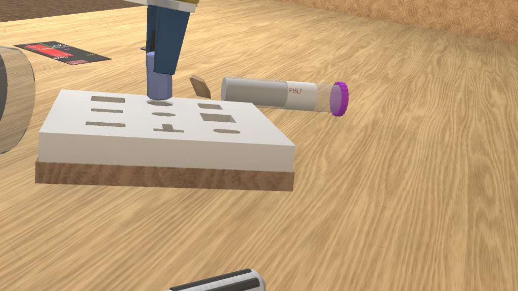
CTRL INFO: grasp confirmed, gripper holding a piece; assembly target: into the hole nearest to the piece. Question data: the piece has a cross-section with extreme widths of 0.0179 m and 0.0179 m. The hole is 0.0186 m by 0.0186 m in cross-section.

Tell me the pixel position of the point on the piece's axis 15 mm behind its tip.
(159, 78)
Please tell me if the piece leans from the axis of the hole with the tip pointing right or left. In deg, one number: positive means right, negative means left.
5
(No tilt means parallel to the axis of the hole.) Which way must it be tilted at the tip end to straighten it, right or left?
left
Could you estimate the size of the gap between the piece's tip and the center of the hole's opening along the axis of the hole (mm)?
2.6 mm
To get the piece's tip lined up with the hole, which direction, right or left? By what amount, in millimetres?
Right, 0.7 mm
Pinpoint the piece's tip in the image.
(159, 97)
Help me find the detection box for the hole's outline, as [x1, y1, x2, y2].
[147, 100, 172, 105]
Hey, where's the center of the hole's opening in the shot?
(160, 102)
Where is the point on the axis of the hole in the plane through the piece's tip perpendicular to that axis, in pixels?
(160, 99)
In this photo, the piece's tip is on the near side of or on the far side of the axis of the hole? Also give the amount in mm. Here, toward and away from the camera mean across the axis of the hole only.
Unclear from this view: probably between 5.0 mm to the far side and 21.0 mm to the far side. I'd look again from closer, or from another side.
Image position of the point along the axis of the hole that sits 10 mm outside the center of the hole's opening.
(161, 90)
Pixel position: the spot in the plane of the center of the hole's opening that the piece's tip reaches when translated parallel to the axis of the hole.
(159, 100)
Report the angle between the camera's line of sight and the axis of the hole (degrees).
78°
